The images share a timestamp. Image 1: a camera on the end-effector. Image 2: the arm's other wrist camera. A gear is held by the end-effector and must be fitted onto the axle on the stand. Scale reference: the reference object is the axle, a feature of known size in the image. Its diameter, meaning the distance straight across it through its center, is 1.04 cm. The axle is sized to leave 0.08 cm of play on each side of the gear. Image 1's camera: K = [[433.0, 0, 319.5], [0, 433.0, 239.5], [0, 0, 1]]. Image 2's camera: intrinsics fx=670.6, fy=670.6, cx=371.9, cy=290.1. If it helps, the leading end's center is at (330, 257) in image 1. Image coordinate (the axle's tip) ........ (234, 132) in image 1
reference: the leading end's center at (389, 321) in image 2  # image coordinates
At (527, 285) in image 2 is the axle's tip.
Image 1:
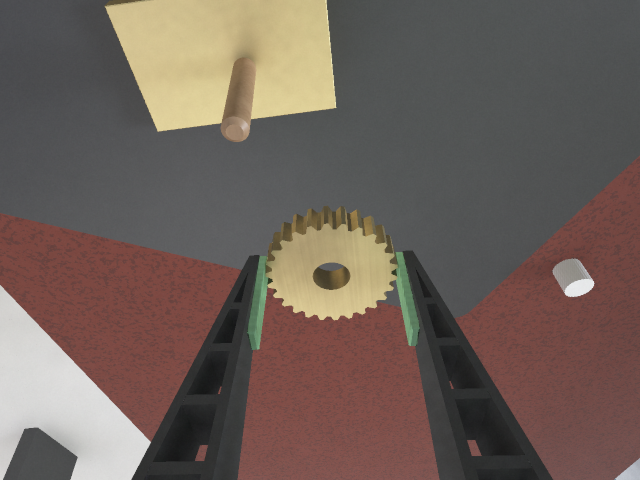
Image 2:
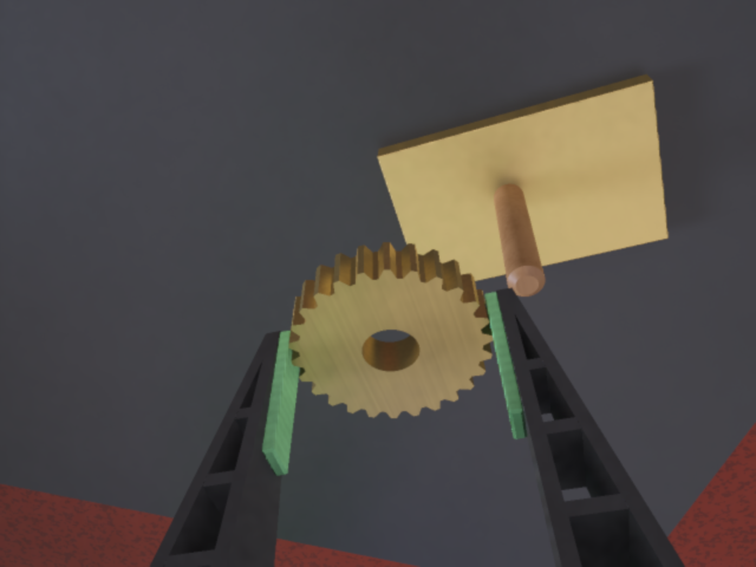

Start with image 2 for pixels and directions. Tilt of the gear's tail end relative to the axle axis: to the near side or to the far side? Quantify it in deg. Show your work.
Leading end at (389, 321)
10 mm back along its center line: (390, 354)
If it were straight, that would be at (387, 351)
The difference has a component of 3.6 px to the far side
At about 3.86 px/mm, that's 3.6 / 3.86 = 0.9 mm
Its tail end leans asin(0.9 / 10) = 5° that way, so its leading end points to the near side
So: far side, 5°
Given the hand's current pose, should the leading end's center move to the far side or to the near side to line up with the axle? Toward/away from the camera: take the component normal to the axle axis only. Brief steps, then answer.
Image 2: leading end at (389, 321), axle at (527, 285)
Image 1: leading end at (330, 257), axle at (234, 132)
Let g be the gap along the axis, d the offset away from image 2's camera, and s the offset to the right in image 2
s ≈ -33.5 mm
In image 2 it looks 1.9 mm out along the axis: 0.56 g + 0.82 d + 0.13 s = 1.9
In image 1 it looks 33.5 mm out along the axis: 0.52 g - 0.84 d + 0.17 s = 33.5
Solving: g = 41.7 mm, d = -20.8 mm
So: far side
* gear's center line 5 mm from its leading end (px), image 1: (331, 267)
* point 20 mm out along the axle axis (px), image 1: (229, 164)
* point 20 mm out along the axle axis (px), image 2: (536, 328)
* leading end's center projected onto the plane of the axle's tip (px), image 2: (398, 228)
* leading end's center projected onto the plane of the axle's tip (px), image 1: (323, 181)
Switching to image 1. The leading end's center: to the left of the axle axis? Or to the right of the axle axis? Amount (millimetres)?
right, 33.6 mm
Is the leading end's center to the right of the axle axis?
yes
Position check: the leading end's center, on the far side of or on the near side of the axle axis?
far side
